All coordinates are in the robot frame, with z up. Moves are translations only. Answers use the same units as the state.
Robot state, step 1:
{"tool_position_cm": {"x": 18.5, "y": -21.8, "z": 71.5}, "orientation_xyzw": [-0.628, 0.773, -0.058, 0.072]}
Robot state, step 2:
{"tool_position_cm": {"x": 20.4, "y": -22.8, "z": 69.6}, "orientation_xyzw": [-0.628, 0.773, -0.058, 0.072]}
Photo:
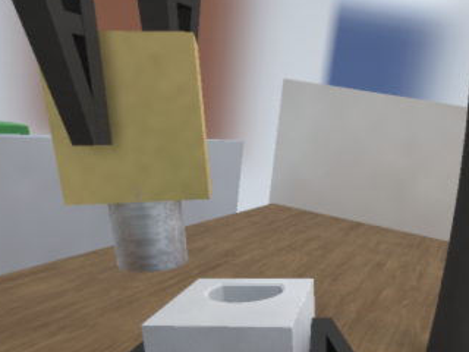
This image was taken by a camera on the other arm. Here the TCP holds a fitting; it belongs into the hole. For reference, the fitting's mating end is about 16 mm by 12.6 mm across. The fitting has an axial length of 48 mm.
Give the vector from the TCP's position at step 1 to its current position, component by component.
{"x": 1.9, "y": -1.0, "z": -1.9}
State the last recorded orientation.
[-0.628, 0.773, -0.058, 0.072]
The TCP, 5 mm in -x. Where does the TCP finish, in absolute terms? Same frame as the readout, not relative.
{"x": 19.9, "y": -22.8, "z": 69.6}
